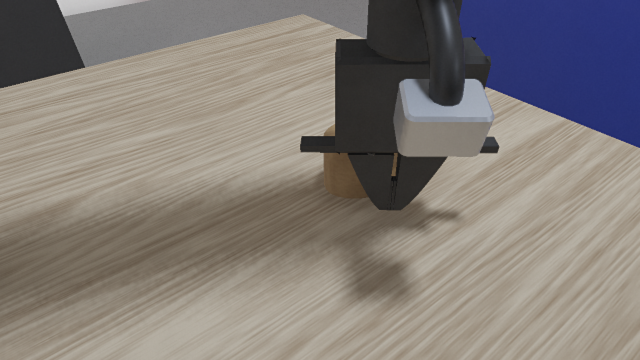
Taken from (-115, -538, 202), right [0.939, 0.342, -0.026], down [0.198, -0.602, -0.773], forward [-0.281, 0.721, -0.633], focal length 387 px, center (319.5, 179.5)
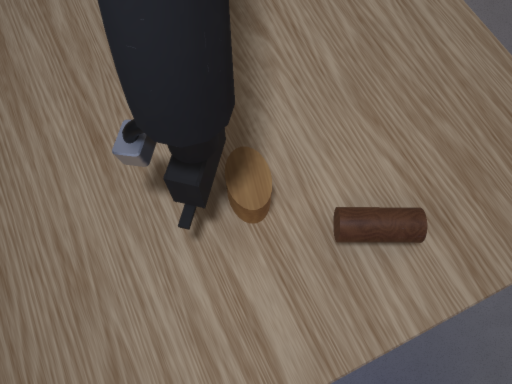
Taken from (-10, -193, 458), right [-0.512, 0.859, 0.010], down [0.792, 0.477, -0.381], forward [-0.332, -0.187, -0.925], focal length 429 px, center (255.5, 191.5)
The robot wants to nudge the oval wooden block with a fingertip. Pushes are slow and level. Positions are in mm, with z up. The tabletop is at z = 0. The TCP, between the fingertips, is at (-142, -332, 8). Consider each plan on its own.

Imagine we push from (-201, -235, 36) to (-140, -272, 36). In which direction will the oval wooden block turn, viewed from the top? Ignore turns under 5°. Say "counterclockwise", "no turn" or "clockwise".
clockwise

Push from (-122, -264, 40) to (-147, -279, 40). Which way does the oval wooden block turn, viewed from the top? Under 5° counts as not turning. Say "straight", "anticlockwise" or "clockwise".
straight

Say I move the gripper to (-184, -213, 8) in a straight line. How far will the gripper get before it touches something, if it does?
About 13 mm
